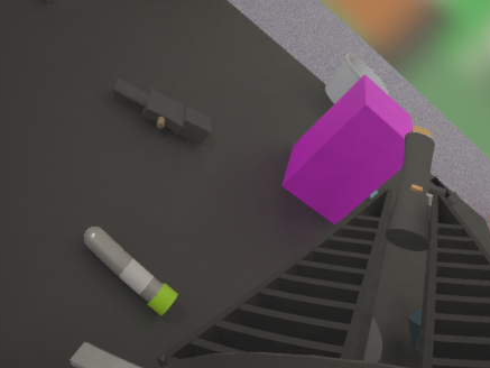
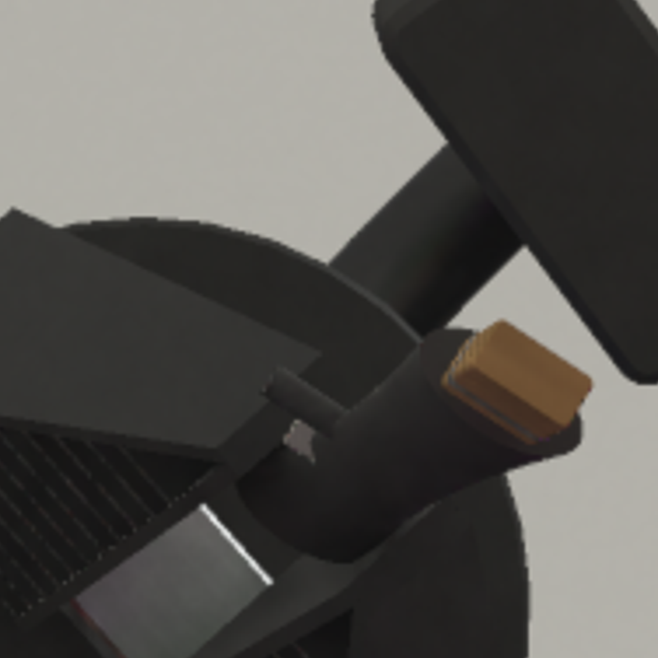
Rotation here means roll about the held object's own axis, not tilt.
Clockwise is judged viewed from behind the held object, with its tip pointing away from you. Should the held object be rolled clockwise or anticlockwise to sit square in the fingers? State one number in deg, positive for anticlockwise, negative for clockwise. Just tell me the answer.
16
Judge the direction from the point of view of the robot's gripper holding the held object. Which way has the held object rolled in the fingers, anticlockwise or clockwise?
Clockwise
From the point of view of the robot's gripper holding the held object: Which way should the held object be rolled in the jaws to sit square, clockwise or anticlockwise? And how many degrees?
Anticlockwise, 16°
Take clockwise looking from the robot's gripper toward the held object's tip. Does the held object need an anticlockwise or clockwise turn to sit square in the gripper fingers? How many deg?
Anticlockwise, 16°
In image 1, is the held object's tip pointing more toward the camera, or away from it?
Away
